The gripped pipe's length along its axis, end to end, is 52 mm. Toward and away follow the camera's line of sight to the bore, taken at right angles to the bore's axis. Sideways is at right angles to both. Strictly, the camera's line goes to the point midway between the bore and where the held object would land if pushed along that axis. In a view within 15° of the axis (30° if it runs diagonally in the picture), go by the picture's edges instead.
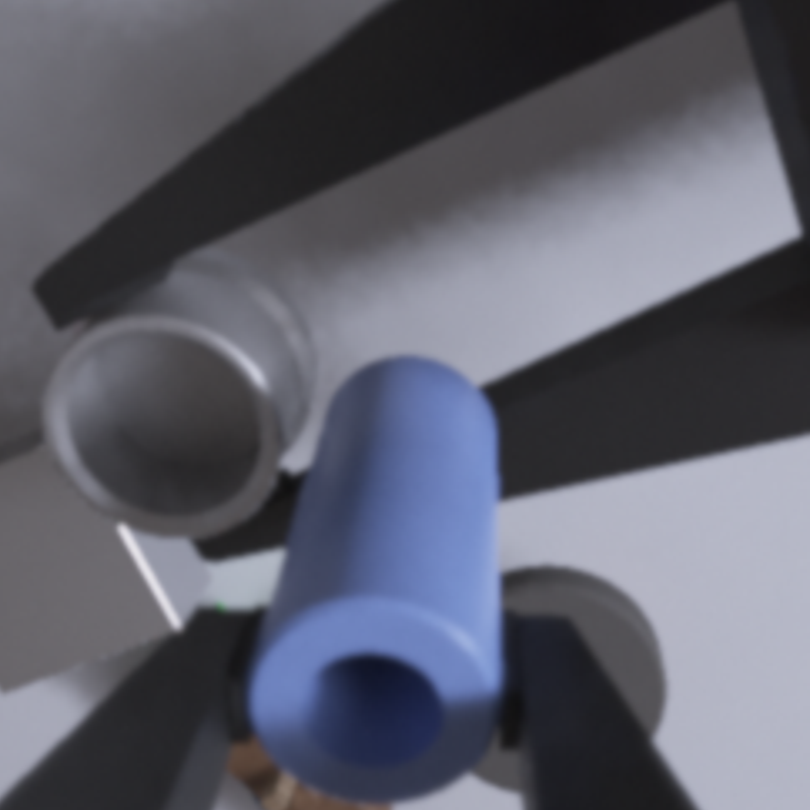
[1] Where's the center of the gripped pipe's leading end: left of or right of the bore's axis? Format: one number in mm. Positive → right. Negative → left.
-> 25.5
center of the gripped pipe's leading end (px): (409, 438)
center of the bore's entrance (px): (162, 434)
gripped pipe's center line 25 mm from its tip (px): (394, 544)
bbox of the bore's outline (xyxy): [63, 340, 259, 521]
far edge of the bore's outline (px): (140, 516)
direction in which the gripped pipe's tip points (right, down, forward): [0.00, -0.54, 0.84]
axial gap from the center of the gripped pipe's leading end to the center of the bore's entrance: 0.6 mm
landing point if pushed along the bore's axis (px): (409, 436)
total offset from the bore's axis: 27.3 mm
